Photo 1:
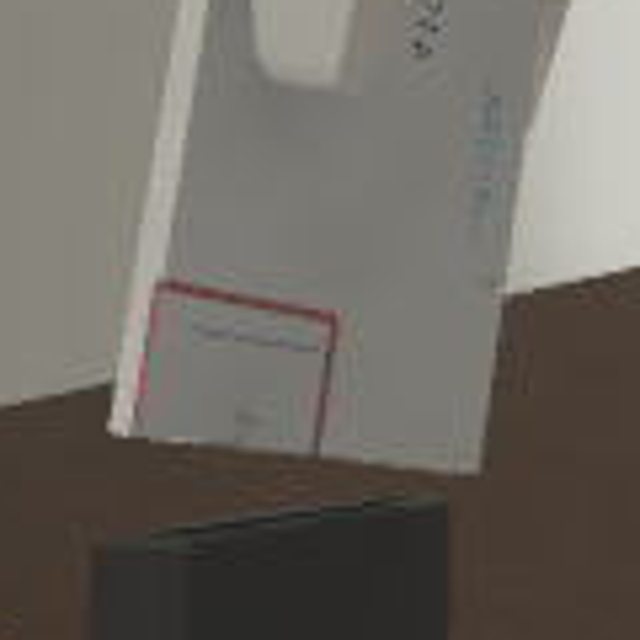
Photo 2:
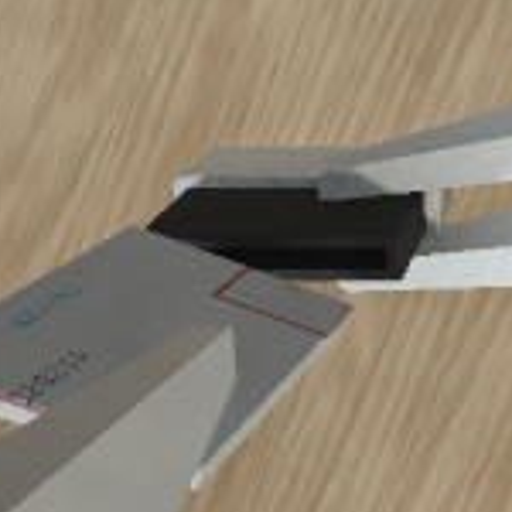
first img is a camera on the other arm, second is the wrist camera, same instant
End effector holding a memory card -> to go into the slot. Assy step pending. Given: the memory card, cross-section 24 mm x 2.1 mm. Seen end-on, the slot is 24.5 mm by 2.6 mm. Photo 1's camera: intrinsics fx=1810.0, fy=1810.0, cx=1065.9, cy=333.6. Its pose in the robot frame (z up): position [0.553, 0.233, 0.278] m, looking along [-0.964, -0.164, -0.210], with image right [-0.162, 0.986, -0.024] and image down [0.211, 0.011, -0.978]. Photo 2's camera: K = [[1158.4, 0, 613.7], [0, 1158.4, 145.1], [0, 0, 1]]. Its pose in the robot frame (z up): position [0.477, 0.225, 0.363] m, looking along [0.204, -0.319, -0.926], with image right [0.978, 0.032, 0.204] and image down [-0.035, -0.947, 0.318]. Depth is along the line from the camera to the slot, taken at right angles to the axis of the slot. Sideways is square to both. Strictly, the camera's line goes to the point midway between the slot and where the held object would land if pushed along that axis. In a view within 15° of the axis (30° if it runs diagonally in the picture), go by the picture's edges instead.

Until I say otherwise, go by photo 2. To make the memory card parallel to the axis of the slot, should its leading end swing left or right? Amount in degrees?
8 degrees left
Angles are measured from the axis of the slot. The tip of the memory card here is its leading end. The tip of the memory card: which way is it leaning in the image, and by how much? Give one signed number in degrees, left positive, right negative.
-8°
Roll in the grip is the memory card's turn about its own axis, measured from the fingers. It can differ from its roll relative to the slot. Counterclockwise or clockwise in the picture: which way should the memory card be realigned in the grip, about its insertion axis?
counterclockwise
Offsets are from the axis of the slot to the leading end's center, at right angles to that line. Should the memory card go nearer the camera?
Yes
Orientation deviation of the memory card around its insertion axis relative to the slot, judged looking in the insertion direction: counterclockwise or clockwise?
clockwise
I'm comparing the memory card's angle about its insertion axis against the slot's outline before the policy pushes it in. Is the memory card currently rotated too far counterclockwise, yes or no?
No.
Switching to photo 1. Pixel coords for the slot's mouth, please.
(294, 515)
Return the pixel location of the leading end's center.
(311, 456)
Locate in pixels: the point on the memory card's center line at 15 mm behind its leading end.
(351, 194)
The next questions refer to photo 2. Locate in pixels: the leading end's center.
(241, 273)
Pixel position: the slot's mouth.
(269, 259)
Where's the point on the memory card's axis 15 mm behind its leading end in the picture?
(165, 332)
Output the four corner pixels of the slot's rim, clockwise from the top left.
(150, 248), (386, 247), (388, 269), (153, 271)
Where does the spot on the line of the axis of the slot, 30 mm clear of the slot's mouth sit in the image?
(151, 417)
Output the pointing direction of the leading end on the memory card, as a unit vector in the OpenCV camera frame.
[0.13, -0.24, 0.96]
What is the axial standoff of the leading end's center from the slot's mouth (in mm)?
3.1
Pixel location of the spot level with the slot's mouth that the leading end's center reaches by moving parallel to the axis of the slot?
(251, 260)
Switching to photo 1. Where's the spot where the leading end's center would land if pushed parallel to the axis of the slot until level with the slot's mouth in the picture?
(310, 513)
